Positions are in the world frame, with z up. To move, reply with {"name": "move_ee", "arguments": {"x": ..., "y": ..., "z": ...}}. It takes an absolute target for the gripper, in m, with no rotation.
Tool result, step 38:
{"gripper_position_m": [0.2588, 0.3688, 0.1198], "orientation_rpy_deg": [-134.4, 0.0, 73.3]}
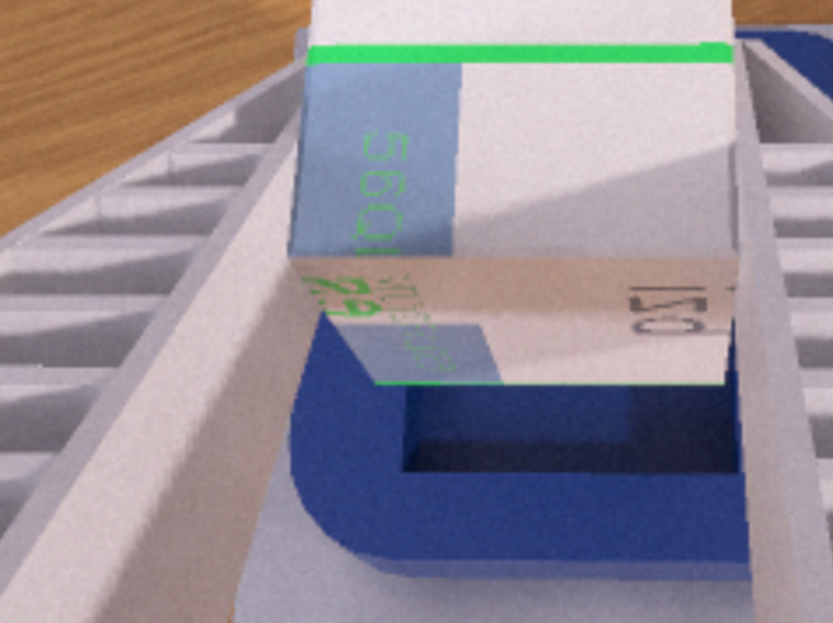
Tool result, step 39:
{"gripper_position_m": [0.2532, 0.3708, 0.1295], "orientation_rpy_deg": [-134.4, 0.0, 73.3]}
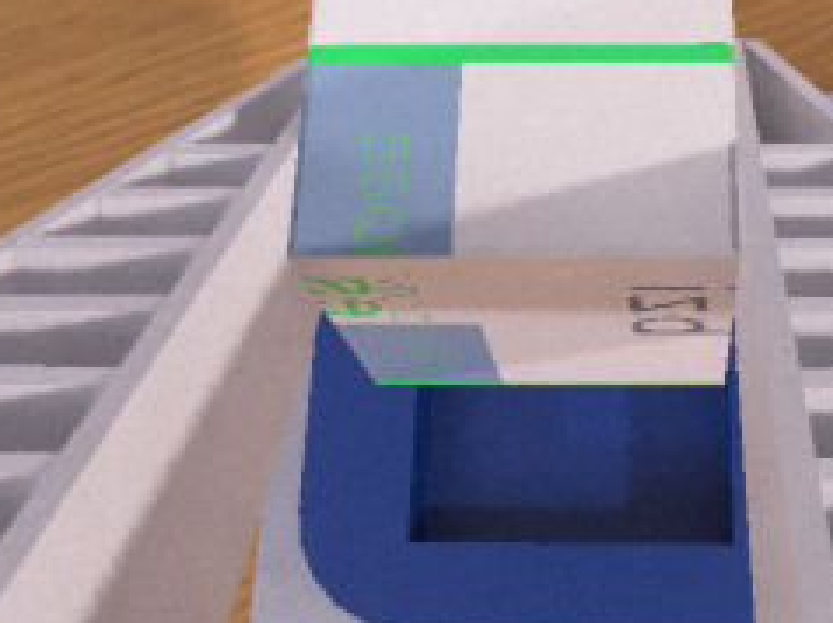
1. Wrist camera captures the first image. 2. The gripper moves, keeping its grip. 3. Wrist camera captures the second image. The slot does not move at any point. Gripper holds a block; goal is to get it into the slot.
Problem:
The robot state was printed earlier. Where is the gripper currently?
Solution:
[0.2532, 0.3708, 0.1295]
